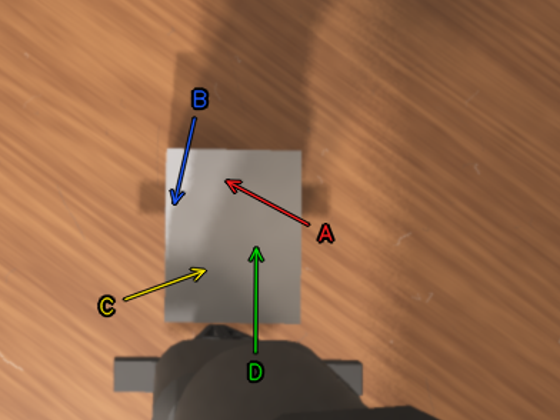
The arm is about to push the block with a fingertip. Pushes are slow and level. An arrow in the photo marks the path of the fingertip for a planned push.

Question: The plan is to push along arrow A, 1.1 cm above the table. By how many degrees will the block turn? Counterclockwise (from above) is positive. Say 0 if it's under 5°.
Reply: 41

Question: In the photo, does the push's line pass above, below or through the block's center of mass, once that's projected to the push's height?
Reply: Above it

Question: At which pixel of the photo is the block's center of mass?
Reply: (224, 232)

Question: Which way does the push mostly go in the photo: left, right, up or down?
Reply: left

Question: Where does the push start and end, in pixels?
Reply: From (308, 224) to (227, 181)
